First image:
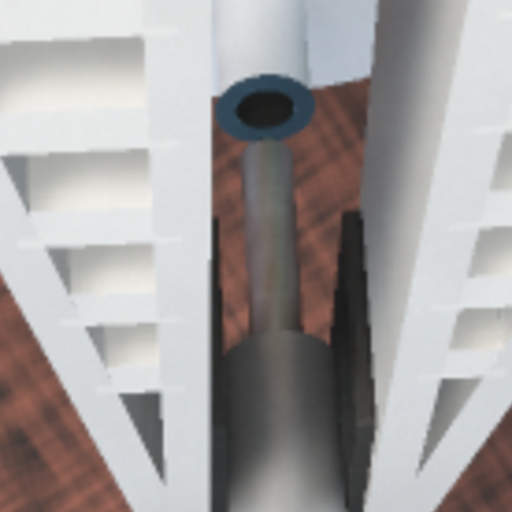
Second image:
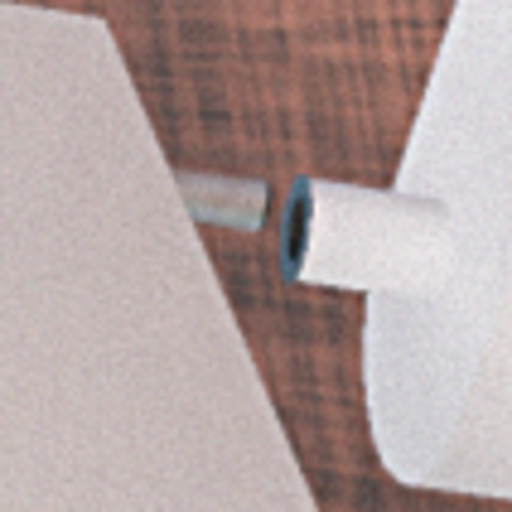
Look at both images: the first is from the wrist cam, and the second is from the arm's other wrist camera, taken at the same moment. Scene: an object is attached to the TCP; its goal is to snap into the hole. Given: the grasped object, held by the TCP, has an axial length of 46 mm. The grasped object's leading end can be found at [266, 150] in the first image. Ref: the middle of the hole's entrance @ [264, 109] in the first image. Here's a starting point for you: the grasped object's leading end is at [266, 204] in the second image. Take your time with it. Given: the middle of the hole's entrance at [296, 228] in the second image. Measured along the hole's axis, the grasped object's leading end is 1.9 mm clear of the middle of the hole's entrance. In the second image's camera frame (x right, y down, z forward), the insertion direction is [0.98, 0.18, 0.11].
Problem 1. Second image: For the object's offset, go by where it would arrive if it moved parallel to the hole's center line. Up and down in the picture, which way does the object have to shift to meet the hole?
Down

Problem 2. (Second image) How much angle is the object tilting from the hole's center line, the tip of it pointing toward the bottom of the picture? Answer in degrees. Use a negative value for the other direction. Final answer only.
0
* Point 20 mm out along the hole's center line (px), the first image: [278, 348]
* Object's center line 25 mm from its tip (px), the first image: [283, 450]
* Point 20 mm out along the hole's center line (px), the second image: [13, 183]
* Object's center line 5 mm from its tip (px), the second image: [196, 193]
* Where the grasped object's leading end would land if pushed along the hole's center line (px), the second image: [292, 208]
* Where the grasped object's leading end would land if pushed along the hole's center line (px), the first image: [264, 128]

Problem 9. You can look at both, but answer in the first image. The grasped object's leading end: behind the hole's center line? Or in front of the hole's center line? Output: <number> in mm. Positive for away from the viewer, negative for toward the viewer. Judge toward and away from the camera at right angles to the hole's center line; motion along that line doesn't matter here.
2.2

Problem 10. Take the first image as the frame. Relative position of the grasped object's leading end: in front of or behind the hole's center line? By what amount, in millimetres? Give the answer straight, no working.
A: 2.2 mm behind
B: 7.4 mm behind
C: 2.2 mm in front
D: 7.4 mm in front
A
